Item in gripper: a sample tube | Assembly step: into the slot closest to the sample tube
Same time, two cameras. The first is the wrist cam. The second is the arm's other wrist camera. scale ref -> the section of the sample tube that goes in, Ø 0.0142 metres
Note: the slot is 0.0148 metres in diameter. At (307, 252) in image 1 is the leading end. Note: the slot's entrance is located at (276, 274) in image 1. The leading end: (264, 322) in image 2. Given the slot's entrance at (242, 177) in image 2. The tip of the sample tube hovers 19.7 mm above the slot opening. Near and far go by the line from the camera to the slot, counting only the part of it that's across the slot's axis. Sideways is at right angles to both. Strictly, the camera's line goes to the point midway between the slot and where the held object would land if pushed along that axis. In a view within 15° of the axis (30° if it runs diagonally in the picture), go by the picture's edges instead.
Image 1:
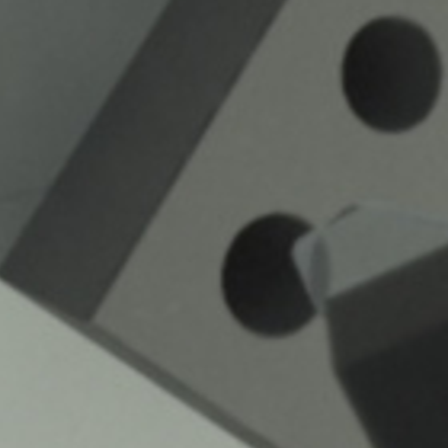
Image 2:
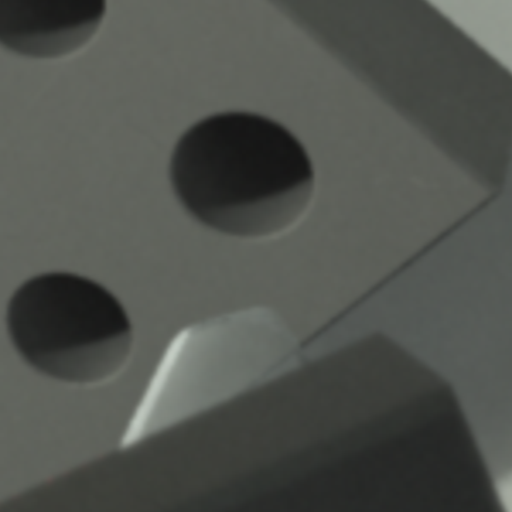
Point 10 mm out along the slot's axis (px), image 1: (316, 288)
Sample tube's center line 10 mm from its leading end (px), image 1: (354, 266)
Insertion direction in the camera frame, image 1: [-0.43, 0.07, 0.90]
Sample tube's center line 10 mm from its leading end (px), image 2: (244, 371)
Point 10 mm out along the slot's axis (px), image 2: (223, 214)
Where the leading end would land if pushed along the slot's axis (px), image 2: (298, 239)
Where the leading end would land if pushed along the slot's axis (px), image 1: (226, 227)
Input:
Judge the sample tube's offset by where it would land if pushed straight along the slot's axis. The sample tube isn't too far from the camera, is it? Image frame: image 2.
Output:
Yes, it is.
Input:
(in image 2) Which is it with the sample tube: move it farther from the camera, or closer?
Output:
Move it closer to the camera, 4 mm.
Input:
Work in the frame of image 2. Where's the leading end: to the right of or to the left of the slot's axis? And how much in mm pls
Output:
Right, 8 mm
